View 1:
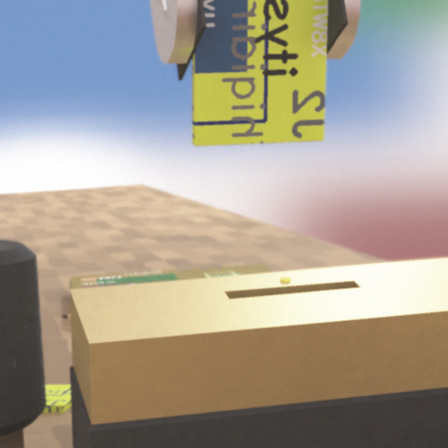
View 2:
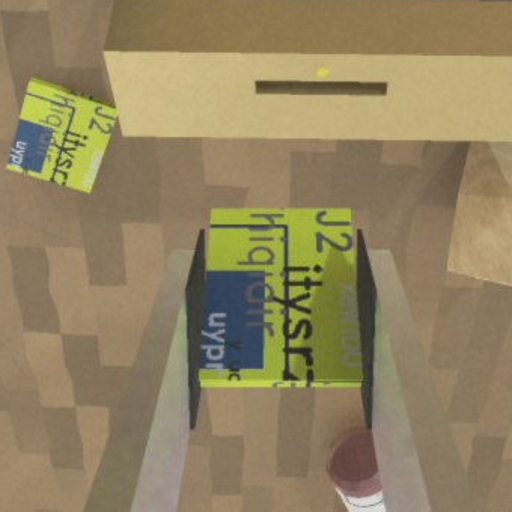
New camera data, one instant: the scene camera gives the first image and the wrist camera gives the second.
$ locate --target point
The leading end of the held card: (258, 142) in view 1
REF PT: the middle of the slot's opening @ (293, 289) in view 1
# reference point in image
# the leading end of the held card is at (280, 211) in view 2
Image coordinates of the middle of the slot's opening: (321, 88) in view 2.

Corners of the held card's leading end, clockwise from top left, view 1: (192, 144), (320, 139), (323, 141), (194, 146)
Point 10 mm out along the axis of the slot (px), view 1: (294, 239)
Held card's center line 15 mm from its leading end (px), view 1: (259, 58)
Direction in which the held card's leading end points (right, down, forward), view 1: [0.01, 0.97, 0.25]
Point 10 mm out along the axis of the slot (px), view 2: (321, 127)
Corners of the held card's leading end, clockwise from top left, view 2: (211, 207), (350, 207), (349, 215), (212, 215)
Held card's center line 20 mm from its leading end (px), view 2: (280, 312)
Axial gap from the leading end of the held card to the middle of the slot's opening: 29 mm
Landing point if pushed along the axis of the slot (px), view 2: (283, 87)
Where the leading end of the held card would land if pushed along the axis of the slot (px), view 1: (255, 292)
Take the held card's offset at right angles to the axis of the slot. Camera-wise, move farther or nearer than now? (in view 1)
Farther
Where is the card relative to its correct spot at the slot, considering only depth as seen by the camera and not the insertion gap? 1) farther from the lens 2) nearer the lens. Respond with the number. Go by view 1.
2
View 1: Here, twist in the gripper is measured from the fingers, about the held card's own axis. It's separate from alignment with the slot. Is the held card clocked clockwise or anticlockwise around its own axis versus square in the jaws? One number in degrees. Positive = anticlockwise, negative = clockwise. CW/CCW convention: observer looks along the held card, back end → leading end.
0
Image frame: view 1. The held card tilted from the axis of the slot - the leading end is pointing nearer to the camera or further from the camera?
Nearer
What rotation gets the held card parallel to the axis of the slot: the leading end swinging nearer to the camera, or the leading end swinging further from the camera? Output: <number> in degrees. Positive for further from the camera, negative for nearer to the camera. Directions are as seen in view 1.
5
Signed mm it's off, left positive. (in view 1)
7 mm
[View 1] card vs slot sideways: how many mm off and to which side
7 mm, left
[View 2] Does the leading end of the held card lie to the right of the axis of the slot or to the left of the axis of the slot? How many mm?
7 mm left
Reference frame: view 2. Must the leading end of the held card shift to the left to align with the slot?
No
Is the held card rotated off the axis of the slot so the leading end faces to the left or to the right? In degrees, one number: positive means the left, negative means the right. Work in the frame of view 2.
1
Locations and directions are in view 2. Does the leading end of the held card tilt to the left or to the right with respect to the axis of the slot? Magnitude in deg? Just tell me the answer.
1 deg left
